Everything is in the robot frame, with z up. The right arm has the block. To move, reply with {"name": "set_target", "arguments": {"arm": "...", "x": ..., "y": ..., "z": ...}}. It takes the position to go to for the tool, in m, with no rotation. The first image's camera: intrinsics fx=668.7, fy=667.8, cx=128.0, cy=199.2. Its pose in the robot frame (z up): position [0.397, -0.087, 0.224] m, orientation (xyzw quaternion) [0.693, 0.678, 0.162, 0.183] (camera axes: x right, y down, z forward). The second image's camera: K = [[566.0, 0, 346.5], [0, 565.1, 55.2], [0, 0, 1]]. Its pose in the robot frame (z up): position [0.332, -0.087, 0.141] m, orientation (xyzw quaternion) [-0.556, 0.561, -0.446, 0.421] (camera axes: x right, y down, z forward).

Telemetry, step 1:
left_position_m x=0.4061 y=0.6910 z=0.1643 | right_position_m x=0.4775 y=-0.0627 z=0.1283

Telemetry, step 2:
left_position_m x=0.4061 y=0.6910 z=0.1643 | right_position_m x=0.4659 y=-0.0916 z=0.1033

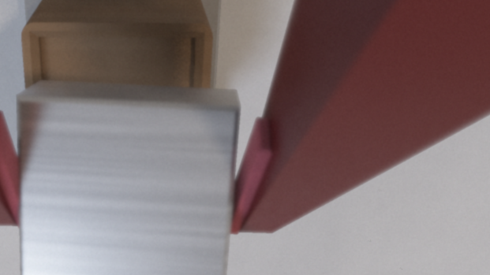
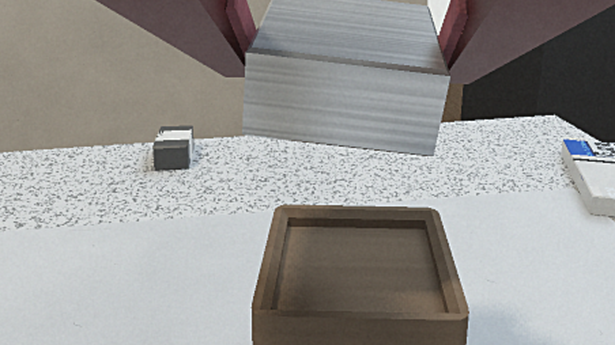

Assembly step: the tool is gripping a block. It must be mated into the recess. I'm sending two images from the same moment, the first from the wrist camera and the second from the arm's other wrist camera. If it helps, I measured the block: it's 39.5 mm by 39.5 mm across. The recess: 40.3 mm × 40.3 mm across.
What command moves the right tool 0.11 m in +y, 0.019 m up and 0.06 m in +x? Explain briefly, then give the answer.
Now at x=0.4659 y=-0.0916 z=0.1033
Move by x=0.0600 y=0.1100 z=0.0190
x: 0.4659 + 0.0600 = 0.5259
y: -0.0916 + 0.1100 = 0.0184
z: 0.1033 + 0.0190 = 0.1223
So: {"name": "set_target", "arguments": {"arm": "right", "x": 0.5259, "y": 0.0184, "z": 0.1223}}
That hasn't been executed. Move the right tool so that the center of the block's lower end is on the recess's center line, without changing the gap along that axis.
{"name": "set_target", "arguments": {"arm": "right", "x": 0.4673, "y": -0.0969, "z": 0.1033}}
